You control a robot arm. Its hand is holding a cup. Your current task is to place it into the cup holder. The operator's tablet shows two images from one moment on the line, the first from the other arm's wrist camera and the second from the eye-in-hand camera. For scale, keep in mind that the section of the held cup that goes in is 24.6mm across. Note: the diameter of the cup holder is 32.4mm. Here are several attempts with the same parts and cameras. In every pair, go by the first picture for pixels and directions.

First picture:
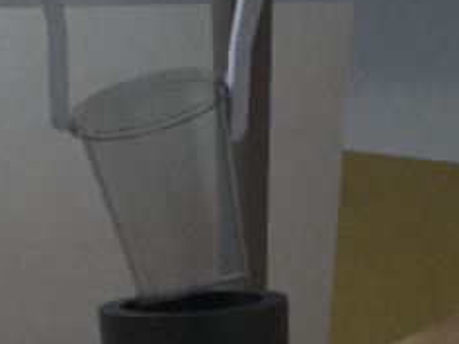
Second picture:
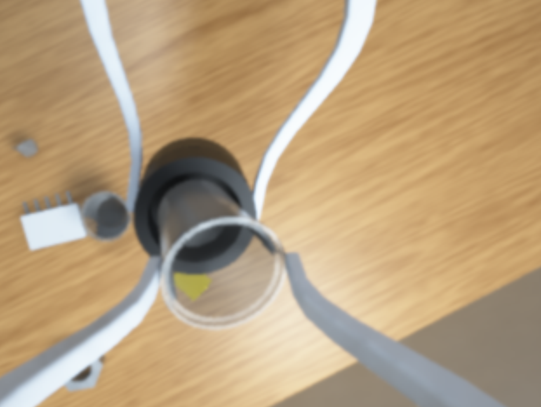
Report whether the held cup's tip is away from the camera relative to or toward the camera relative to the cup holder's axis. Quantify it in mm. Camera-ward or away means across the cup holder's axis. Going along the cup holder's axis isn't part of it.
Toward, 2 mm
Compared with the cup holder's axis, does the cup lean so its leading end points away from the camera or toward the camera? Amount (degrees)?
Toward, 4°
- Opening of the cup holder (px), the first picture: (192, 300)
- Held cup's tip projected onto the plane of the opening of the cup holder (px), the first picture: (195, 302)

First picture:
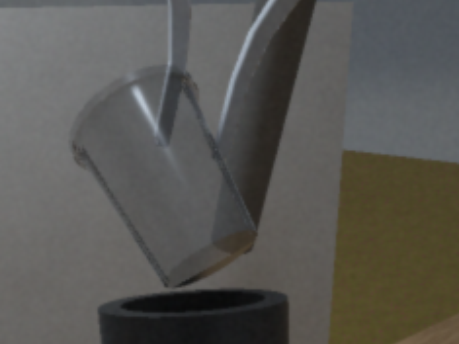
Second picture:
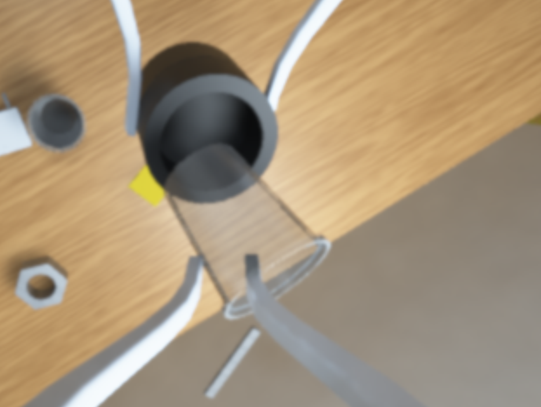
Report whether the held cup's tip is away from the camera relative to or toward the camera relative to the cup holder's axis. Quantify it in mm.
Away, 6 mm
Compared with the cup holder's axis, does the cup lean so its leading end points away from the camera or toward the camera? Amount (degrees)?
Toward, 21°
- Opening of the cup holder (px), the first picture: (192, 300)
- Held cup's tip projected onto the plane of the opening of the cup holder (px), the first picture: (212, 295)

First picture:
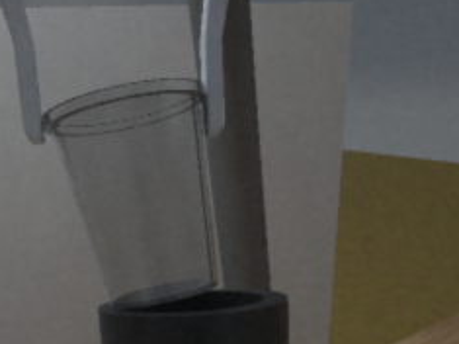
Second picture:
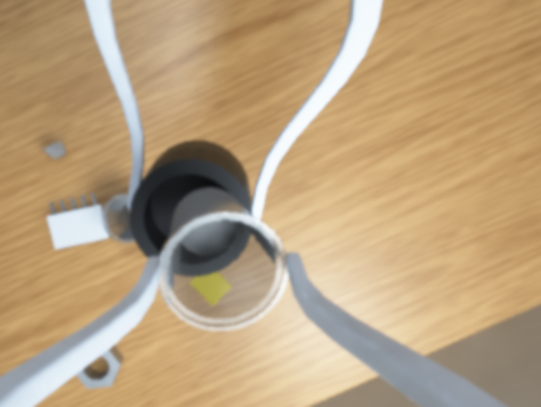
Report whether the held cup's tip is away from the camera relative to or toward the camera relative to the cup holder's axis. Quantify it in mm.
0 mm
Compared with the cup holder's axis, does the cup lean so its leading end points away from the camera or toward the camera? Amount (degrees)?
Away, 1°
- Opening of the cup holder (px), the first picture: (192, 300)
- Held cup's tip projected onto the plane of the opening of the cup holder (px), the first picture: (165, 302)

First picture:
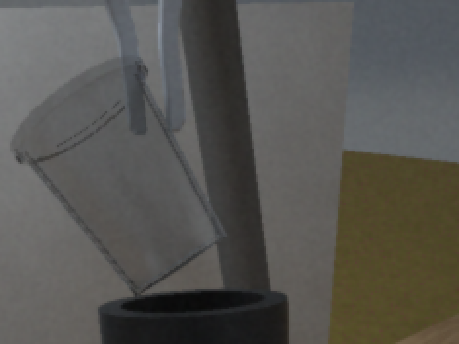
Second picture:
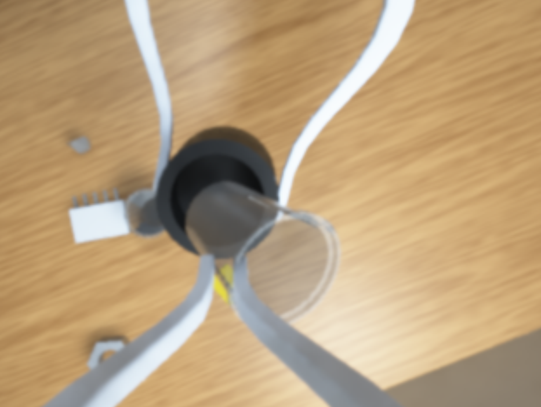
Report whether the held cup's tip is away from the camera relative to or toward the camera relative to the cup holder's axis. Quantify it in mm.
Away, 3 mm
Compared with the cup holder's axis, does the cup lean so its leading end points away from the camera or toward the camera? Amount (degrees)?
Toward, 2°
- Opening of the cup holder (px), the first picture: (192, 300)
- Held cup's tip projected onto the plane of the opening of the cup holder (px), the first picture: (182, 299)
